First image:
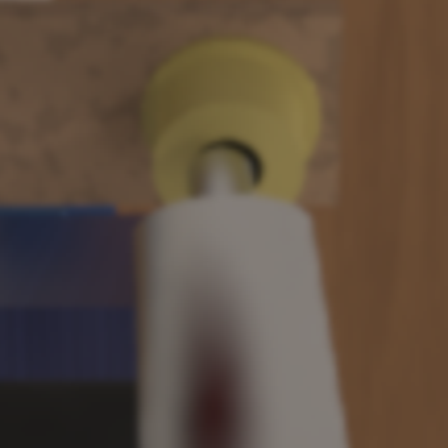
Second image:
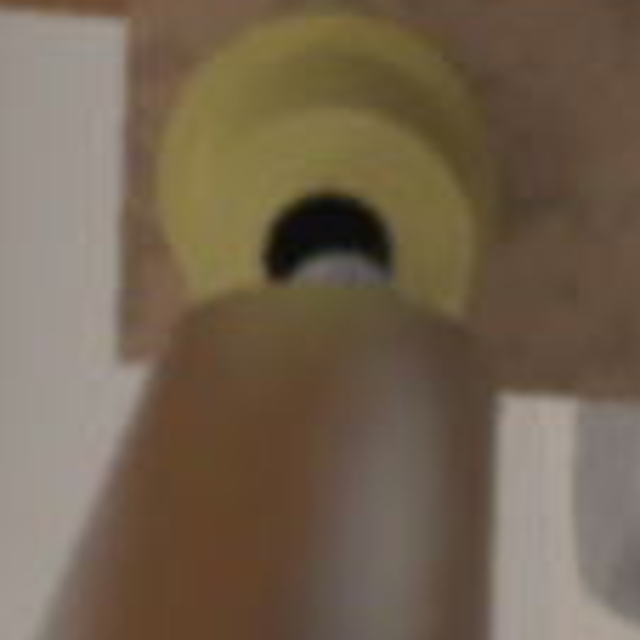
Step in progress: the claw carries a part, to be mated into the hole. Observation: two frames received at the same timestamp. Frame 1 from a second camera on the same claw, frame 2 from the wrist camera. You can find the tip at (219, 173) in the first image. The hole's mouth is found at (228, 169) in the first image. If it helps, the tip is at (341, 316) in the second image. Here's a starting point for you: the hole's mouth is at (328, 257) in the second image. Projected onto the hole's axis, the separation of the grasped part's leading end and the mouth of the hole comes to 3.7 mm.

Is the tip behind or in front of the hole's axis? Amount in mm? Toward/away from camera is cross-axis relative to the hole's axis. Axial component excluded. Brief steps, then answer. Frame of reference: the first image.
The first image: tip at (219, 173), hole at (228, 169)
The second image: tip at (341, 316), hole at (328, 257)
Let g be the gap along the axis, d the offset away from the first image's camera, and s the offset to the right in the first image
s ≈ -1.0 mm
In the first image it looks 0.4 mm out along the axis: 0.53 g + 0.84 d = 0.4
In the second image it looks 3.2 mm out along the axis: 0.36 g - 0.92 d - 0.13 s = 3.2
Solving: g = 3.7 mm, d = -1.9 mm
Answer: 1.9 mm in front
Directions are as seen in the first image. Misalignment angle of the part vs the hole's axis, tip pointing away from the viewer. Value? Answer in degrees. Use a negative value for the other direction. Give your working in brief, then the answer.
If it were straight, the part would be seen about 32° from end-on
It's seen about 38° from end-on
Its back end leans 38 - 32 = 6° away from the viewer, so its tip points toward the viewer
Answer: -6
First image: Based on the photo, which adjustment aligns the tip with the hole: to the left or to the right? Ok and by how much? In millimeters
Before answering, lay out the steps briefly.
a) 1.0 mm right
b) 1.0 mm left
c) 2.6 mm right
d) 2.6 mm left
Tip at (219, 173), hole at (228, 169)
Gap along the axis ≈ 3.7 mm
Pushed straight in, it lands at (220, 154)
Its miss has a component of 9.1 px to the left
Scale that way ≈ 9.14 px/mm
Offset = 9.1 / 9.14 = 1.0 mm
Answer: a
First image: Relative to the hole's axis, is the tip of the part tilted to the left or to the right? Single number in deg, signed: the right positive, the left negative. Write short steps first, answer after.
Tip at (219, 173)
30 mm back along its center line: (236, 377)
If it were straight, that would be at (209, 352)
The difference has a component of 27.9 px to the right
At about 11.0 px/mm, that's 27.9 / 11.0 = 2.5 mm
Its back end leans asin(2.5 / 30) = 5° that way, so its tip points to the left
Answer: -5
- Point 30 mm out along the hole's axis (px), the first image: (221, 343)
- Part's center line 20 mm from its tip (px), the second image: (314, 437)
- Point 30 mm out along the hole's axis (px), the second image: (328, 500)
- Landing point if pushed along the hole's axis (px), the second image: (340, 290)
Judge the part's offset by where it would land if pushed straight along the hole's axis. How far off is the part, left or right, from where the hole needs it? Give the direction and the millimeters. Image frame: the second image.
0.7 mm right
